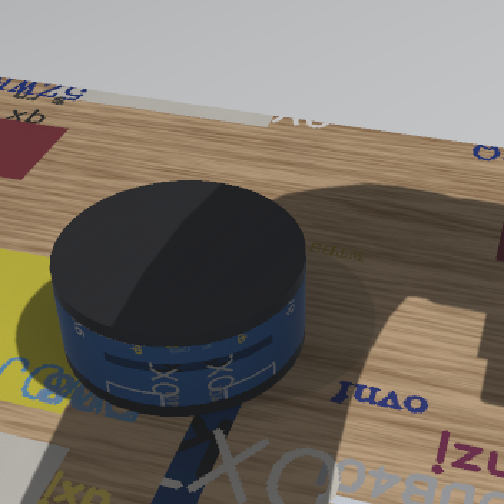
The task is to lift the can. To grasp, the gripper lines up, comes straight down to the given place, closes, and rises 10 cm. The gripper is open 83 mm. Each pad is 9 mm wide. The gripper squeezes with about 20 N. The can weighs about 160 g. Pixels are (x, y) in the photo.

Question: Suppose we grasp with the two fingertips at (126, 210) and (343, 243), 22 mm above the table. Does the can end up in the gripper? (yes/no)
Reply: no
